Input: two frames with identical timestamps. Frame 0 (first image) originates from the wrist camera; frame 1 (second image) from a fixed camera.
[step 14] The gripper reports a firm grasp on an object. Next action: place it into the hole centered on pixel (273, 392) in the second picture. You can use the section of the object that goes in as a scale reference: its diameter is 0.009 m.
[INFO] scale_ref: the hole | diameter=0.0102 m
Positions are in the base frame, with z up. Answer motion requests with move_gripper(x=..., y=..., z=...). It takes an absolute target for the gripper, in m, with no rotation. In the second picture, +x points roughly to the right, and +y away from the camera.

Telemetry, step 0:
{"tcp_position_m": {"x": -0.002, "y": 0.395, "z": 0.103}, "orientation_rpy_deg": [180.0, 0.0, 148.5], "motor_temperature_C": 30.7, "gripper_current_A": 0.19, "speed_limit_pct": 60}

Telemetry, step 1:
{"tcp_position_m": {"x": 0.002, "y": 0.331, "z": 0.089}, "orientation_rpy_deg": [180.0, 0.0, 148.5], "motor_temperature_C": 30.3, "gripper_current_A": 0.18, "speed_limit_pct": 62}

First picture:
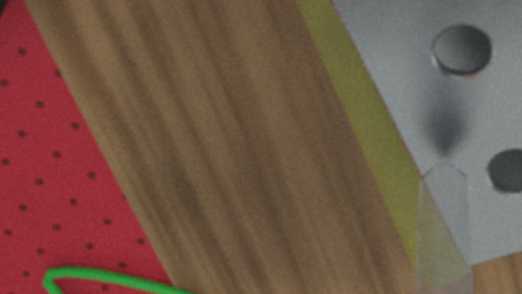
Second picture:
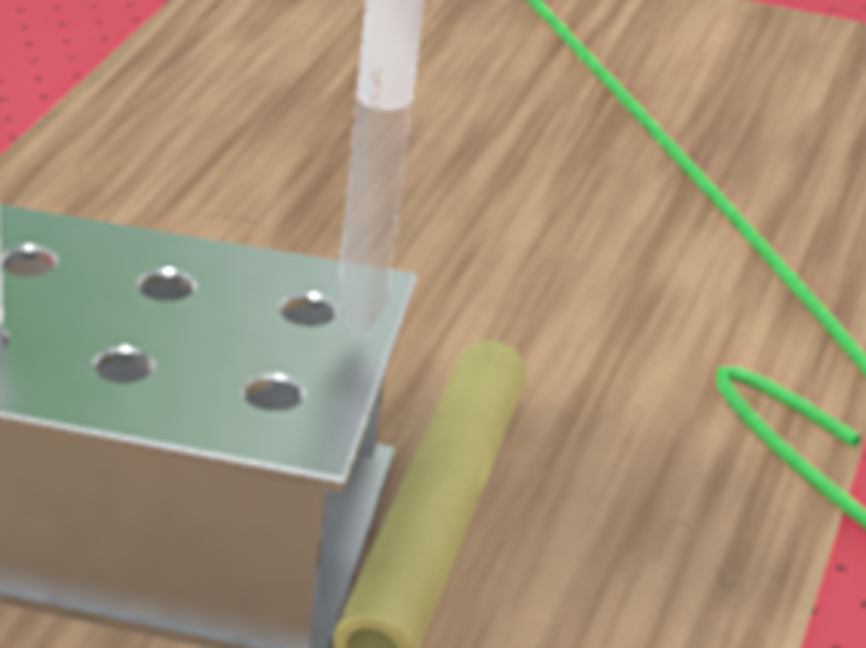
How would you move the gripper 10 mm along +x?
move_gripper(x=0.012, y=0.331, z=0.089)

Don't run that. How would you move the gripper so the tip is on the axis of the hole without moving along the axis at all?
move_gripper(x=-0.012, y=0.314, z=0.089)

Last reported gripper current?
0.18 A
